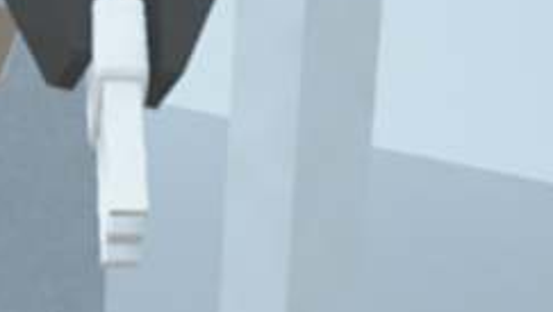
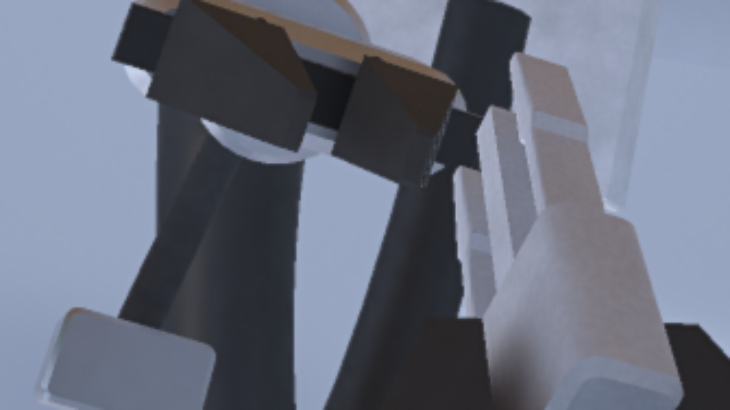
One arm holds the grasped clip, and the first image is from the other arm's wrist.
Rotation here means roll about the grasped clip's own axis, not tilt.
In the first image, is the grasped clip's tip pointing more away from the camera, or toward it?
Toward

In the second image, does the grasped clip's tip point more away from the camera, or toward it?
Away

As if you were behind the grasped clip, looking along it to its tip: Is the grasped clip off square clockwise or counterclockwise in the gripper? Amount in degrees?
Clockwise, 18.8°
